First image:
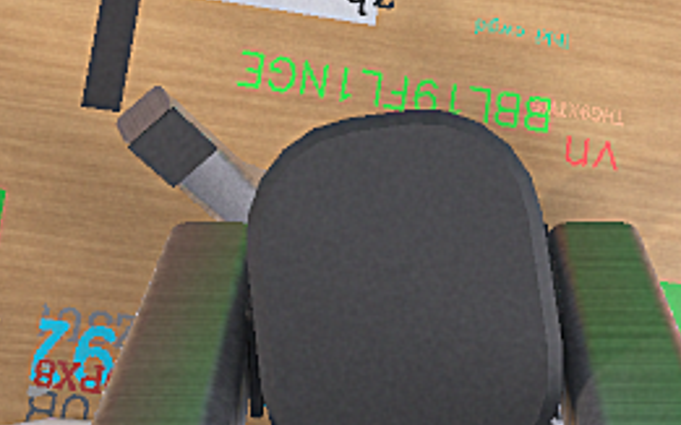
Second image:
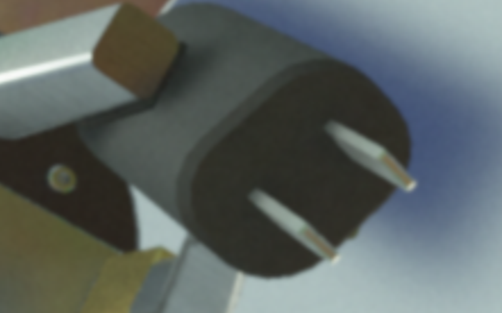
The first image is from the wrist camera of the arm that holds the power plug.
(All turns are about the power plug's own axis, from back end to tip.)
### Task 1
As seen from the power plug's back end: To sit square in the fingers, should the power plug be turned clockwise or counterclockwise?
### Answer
clockwise

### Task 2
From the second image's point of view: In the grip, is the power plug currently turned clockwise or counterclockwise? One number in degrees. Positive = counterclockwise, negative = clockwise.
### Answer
-8

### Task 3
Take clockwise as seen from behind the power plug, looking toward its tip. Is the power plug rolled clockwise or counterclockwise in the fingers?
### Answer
counterclockwise

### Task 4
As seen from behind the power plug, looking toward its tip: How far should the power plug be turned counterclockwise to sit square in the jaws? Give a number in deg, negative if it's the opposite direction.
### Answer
-8
